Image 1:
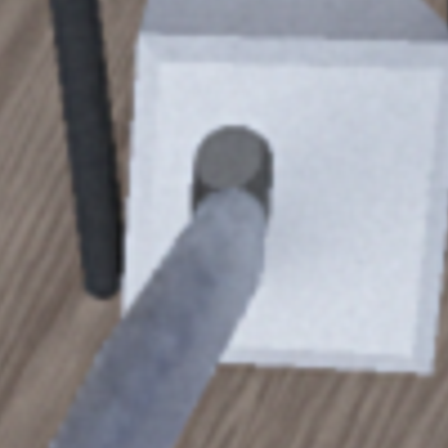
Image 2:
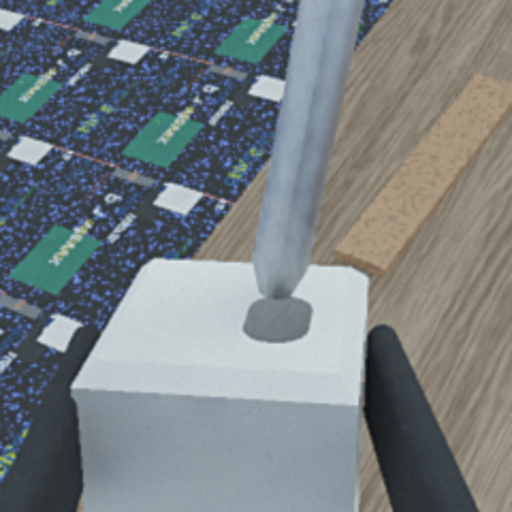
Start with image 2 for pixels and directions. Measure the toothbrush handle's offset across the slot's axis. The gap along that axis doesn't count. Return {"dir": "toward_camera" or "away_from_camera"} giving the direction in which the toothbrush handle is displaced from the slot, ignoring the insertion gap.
{"dir": "away_from_camera"}
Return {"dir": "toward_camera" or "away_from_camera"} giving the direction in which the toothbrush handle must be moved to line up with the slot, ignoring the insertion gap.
{"dir": "toward_camera"}
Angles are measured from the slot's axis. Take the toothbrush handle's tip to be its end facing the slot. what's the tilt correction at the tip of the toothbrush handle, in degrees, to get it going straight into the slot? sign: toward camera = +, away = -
-4°
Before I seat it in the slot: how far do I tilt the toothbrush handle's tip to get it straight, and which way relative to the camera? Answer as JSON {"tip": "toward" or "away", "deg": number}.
{"tip": "away", "deg": 4}
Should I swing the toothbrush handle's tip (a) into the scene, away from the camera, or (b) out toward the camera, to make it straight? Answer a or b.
a
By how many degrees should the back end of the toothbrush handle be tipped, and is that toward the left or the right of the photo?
11°, toward the left.
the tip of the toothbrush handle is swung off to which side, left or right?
left
